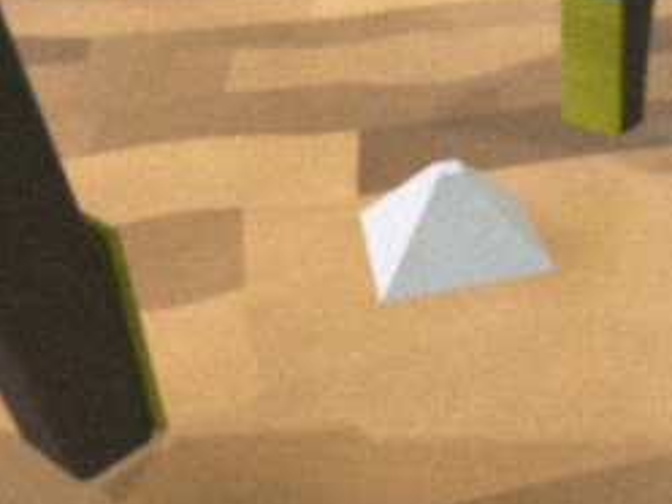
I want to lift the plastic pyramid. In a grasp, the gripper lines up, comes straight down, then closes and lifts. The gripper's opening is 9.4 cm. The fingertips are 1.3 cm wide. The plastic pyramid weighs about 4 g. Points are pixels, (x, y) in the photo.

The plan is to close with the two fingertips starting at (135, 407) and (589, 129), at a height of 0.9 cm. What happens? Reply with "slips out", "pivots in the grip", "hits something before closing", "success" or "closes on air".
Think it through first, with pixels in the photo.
Way in: clear.
The fingers overlap it by 0.5 cm from their tips.
They meet a corner or a slope.
That's too steep for friction to hold.
Answer: slips out
